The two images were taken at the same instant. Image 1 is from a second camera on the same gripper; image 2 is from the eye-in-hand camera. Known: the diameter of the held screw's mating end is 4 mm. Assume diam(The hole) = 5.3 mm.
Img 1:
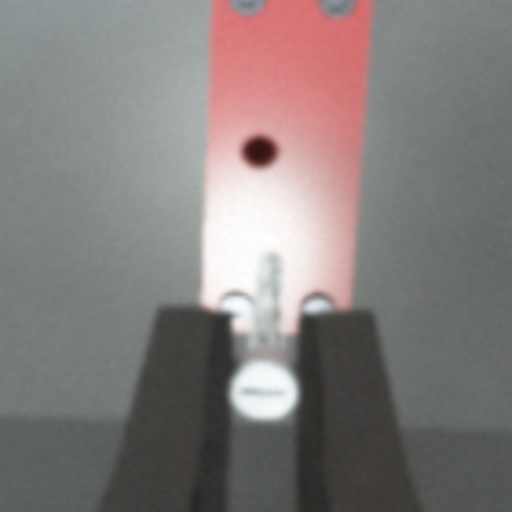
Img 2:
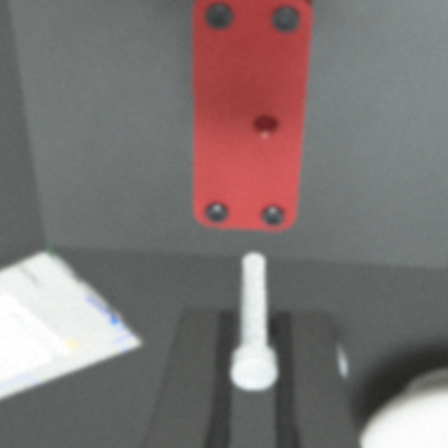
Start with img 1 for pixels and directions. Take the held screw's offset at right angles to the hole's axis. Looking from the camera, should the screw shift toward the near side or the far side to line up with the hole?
Far side
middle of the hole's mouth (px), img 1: (259, 152)
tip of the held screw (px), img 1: (270, 261)
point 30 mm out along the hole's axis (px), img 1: (260, 262)
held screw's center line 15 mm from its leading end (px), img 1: (266, 336)
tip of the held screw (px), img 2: (253, 260)
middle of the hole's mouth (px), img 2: (265, 126)
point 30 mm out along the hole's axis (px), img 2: (261, 224)
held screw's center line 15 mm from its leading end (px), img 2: (254, 327)
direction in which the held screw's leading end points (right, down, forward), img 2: [0.00, -0.53, 0.85]
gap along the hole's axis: 35.6 mm
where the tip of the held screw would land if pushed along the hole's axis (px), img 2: (259, 140)
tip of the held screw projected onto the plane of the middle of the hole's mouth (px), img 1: (268, 129)
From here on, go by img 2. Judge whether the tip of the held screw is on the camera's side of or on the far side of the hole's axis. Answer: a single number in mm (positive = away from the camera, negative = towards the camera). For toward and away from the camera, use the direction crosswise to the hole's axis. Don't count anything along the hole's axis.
4.1
